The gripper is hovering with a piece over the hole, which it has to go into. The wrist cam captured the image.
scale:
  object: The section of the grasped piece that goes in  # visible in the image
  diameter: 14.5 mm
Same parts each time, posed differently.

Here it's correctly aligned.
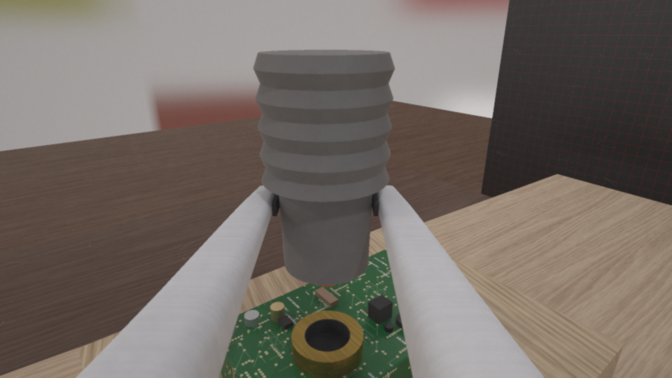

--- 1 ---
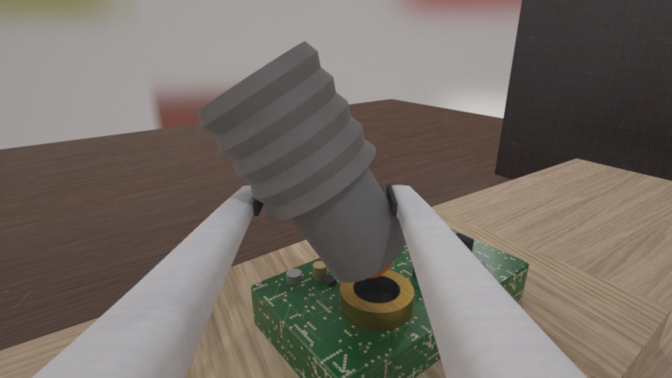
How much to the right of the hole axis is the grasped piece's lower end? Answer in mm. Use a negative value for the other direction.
0.2
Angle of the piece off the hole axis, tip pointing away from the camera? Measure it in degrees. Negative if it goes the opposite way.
4
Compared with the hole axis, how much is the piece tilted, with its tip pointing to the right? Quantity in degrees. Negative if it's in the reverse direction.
31
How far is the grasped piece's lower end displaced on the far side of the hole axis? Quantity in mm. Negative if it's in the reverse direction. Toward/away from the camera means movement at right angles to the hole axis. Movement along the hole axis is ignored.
-2.7
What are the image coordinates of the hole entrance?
[376, 288]
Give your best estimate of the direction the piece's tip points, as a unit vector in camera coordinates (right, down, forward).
[0.52, 0.79, 0.31]

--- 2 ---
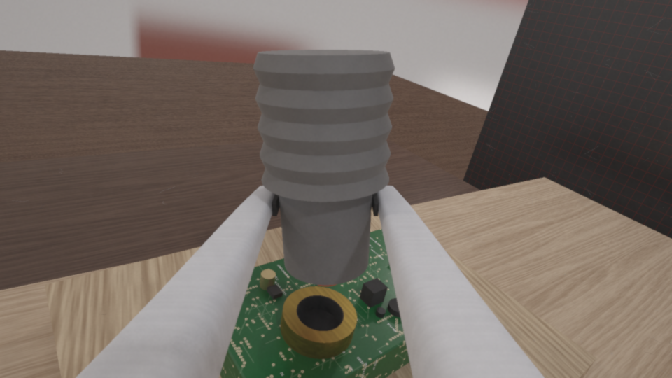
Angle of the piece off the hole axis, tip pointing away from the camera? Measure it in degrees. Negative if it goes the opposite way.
-4
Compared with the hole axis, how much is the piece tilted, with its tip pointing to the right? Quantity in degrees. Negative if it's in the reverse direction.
11
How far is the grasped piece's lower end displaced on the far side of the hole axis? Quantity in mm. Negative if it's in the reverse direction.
3.0
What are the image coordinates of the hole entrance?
[320, 312]
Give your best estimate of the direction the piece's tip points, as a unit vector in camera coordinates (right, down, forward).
[0.00, 0.93, 0.37]

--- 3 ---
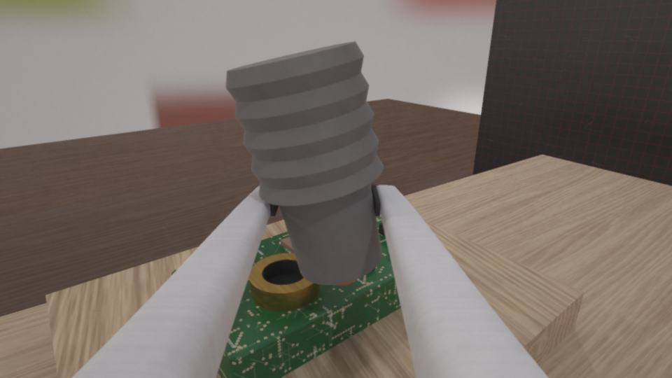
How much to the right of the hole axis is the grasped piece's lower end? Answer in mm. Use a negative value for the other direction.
20.1
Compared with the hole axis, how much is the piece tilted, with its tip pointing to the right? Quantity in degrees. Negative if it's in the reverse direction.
12
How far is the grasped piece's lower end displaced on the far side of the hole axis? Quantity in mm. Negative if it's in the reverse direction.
-11.2
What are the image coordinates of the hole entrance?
[284, 271]
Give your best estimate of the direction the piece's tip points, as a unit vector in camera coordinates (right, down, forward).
[0.21, 0.91, 0.36]
